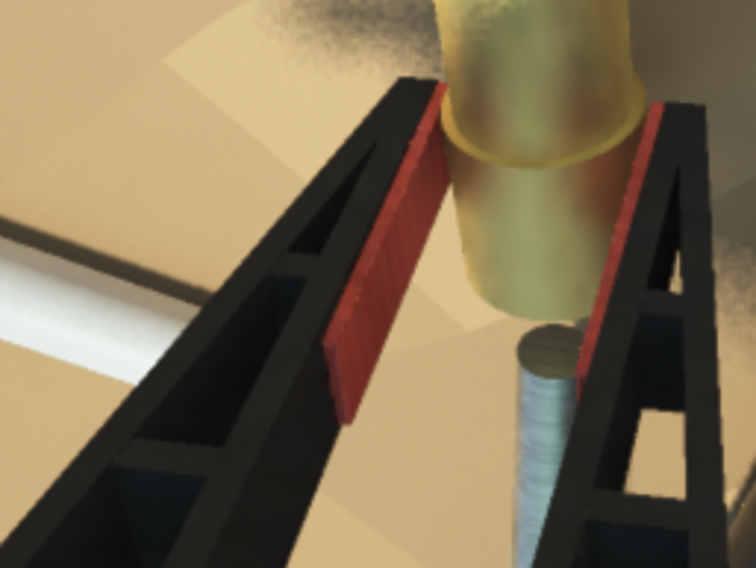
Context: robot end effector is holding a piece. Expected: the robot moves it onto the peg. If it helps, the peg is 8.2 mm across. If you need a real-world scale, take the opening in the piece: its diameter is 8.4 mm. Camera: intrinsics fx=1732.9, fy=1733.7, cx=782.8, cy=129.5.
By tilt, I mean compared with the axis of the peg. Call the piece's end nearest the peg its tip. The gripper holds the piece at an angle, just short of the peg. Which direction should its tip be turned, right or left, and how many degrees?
Left, 7 degrees
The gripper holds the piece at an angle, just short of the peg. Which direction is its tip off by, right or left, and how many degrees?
Right, 7 degrees
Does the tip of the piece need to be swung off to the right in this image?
No.
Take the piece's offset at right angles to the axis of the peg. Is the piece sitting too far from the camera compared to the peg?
Yes
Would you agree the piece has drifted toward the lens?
No
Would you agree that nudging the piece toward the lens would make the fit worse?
No
